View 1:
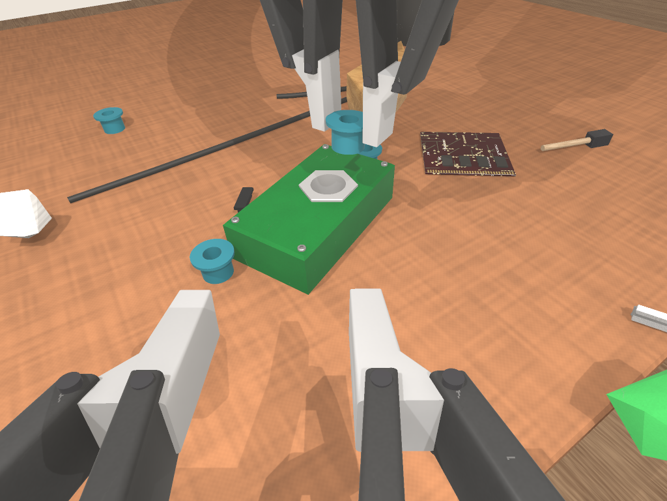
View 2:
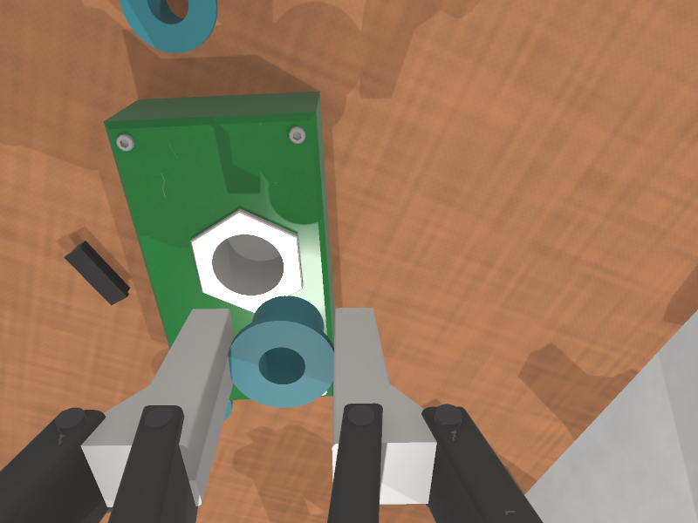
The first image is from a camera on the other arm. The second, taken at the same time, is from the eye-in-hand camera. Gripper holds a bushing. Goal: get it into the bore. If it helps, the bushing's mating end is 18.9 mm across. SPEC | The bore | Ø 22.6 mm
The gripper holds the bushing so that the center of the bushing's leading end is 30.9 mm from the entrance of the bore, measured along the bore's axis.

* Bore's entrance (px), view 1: [328, 184]
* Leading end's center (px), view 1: [347, 146]
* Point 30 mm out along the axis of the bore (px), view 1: [326, 141]
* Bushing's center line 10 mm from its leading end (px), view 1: [348, 130]
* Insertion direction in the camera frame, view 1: [0.03, 0.72, 0.69]
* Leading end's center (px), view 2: [288, 326]
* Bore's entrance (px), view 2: [248, 266]
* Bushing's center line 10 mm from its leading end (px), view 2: [284, 349]
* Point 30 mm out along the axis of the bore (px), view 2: [229, 324]
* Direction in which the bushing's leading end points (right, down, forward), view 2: [-0.02, -0.45, 0.89]
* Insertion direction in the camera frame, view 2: [-0.01, -0.51, 0.86]
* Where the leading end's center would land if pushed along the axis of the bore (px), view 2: [297, 266]
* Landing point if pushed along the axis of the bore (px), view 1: [348, 191]

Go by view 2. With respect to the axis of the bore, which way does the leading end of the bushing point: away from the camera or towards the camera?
Away

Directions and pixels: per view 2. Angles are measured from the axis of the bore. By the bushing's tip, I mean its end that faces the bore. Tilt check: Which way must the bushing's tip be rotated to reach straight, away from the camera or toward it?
The tip must be rotated 3.7° toward the camera.
